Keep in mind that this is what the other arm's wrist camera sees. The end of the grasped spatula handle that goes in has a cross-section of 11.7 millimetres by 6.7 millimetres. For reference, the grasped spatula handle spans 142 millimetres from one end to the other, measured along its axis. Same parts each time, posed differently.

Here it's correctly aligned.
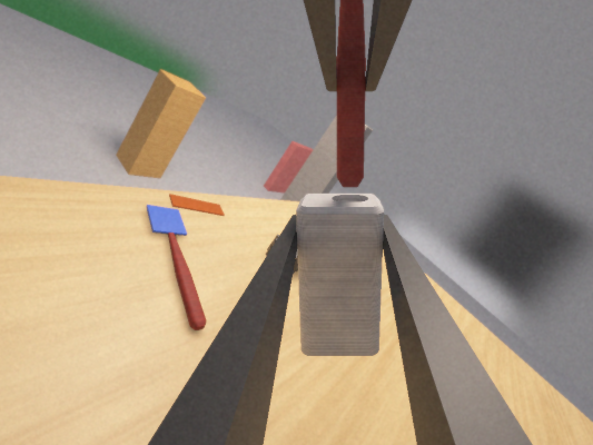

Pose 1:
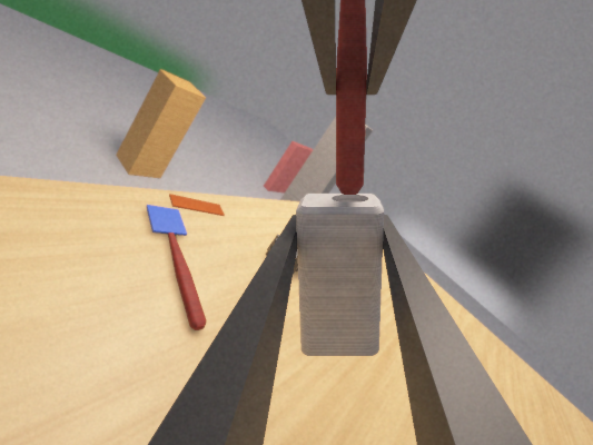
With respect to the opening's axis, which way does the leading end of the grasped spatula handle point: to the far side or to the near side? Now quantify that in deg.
Far side, 2°
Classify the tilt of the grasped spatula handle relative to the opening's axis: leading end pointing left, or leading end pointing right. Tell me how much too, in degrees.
Left, 1°
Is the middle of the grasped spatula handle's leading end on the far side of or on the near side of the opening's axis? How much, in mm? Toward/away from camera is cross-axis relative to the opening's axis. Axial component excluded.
Near side, 5 mm
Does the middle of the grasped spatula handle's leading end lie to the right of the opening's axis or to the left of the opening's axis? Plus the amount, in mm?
0 mm
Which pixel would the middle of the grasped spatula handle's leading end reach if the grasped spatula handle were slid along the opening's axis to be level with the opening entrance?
(349, 201)
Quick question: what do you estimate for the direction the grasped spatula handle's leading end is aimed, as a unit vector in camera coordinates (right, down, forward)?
[-0.01, 0.97, 0.26]

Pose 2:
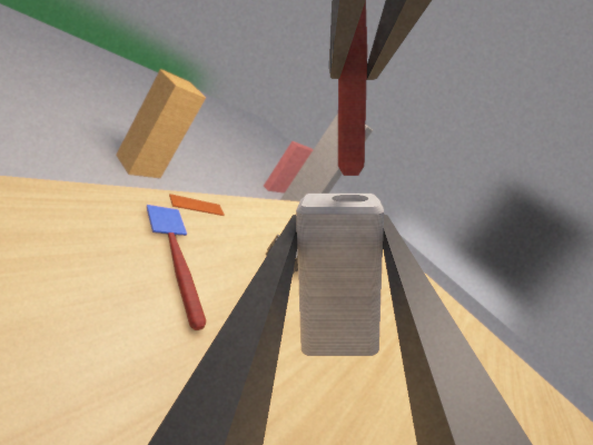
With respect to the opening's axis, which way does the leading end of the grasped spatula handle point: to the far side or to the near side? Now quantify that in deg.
0°
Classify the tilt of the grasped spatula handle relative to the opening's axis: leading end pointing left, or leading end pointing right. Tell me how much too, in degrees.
0°
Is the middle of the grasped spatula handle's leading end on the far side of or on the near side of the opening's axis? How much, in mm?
Far side, 1 mm
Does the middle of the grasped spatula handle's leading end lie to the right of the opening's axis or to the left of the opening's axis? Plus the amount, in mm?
0 mm
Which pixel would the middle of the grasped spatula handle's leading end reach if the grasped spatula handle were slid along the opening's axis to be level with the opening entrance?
(350, 197)
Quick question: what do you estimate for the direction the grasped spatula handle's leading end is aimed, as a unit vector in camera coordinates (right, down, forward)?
[-0.01, 0.98, 0.22]

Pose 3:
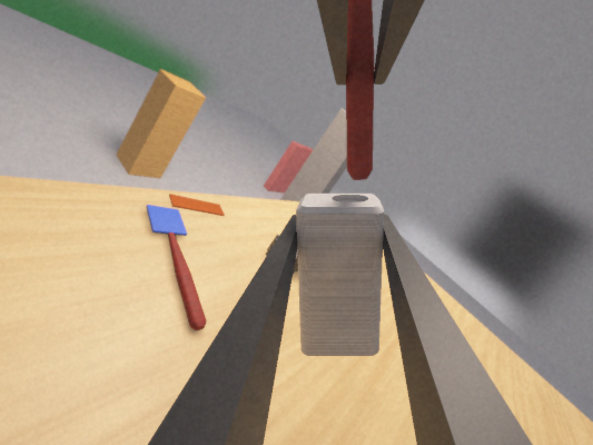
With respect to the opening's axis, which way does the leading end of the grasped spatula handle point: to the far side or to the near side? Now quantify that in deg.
Far side, 4°
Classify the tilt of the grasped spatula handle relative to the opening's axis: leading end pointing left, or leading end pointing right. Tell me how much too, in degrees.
Right, 1°
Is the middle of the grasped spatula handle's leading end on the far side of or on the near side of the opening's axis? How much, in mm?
Far side, 3 mm
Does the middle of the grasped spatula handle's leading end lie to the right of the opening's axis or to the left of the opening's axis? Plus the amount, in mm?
Right, 4 mm
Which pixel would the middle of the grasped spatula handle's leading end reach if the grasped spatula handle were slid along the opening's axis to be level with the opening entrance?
(359, 196)
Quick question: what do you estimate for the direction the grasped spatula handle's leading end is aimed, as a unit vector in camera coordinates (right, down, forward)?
[0.02, 0.96, 0.28]

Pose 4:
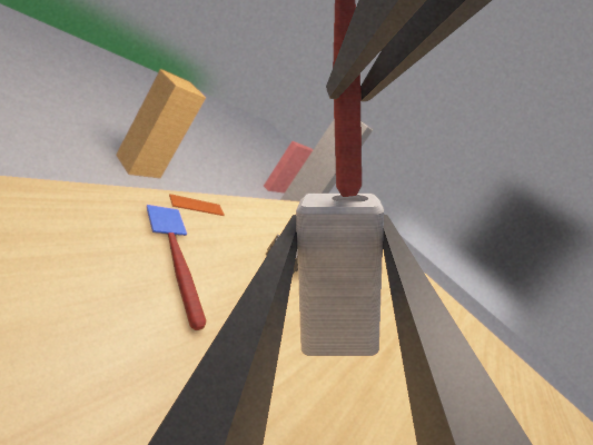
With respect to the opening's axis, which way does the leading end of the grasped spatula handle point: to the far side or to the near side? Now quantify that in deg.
Near side, 3°
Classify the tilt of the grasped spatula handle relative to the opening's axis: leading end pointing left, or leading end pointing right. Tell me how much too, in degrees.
Right, 2°
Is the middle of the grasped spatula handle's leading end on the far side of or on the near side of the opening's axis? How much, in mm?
Near side, 2 mm
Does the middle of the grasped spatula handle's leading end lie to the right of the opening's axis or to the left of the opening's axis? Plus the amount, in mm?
0 mm
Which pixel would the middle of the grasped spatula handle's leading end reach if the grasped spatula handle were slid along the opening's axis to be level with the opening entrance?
(349, 199)
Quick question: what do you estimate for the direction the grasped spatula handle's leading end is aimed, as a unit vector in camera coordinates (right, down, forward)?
[0.03, 0.99, 0.17]
